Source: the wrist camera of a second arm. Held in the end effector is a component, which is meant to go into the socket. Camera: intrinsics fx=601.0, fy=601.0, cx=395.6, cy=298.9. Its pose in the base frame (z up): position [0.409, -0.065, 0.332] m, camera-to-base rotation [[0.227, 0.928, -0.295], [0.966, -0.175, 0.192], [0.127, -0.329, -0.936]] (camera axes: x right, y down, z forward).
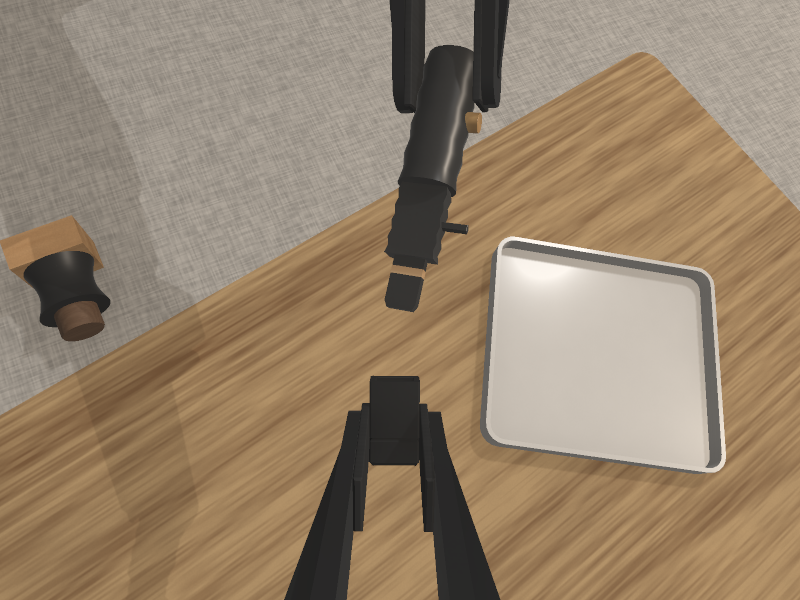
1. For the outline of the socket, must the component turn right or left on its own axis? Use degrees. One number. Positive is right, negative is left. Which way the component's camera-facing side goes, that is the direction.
18

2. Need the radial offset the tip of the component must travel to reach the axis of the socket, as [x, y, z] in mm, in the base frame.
[-0.6, -1.0, -0.8]

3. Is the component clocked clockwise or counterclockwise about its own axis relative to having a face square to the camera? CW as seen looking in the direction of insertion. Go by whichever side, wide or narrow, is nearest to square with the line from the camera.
Clockwise

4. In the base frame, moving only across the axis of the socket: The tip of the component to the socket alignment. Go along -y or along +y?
-y

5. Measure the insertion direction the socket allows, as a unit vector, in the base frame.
[0.90, -0.17, -0.40]

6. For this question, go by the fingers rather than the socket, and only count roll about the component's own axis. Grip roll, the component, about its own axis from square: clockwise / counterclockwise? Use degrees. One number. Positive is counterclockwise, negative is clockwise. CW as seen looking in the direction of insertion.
1

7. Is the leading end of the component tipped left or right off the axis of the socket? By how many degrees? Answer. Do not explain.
12° left

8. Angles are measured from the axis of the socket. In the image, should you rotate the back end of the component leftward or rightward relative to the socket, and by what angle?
Leftward, 12°

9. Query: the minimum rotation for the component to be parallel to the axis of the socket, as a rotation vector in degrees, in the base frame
[7, 9, 12]

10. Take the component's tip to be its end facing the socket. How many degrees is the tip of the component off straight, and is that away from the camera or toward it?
13°, toward the camera

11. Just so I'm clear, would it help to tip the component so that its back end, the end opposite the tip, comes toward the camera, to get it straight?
Yes
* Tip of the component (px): (399, 309)
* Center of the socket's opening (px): (394, 378)
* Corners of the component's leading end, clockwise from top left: (386, 306), (411, 310), (413, 312), (388, 307)
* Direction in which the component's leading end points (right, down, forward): [-0.21, 0.97, -0.14]
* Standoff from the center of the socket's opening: 20 mm
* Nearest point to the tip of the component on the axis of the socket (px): (395, 309)
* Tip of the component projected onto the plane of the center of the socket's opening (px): (399, 379)
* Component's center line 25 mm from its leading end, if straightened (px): (400, 218)
